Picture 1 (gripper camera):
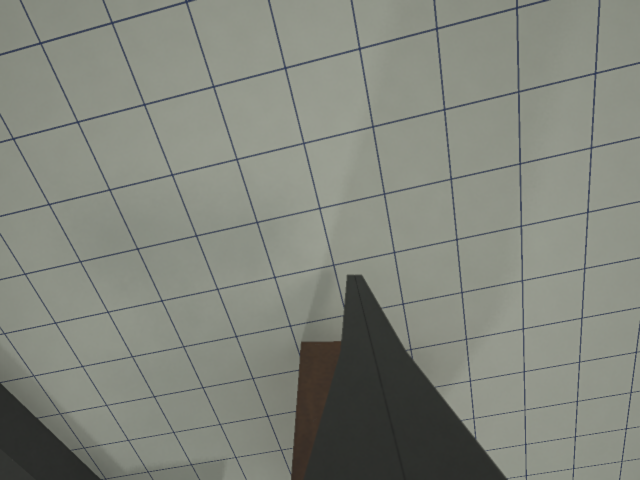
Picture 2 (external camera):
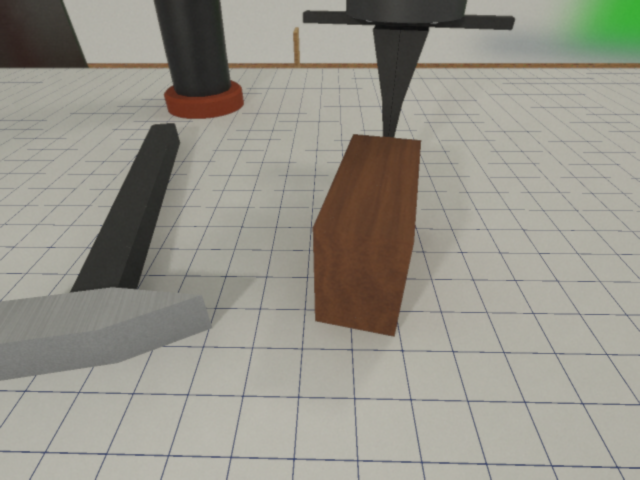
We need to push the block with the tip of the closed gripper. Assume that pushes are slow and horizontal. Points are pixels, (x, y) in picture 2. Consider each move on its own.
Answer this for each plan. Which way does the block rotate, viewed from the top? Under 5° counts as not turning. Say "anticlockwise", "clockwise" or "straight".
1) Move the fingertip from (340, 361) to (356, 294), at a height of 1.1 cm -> straight
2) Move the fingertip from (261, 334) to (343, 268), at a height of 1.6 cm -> anticlockwise
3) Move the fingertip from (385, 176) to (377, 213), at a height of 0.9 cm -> straight
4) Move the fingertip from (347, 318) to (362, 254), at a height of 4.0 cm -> straight
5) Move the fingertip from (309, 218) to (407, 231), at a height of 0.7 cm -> clockwise
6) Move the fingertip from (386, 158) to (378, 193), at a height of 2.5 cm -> straight
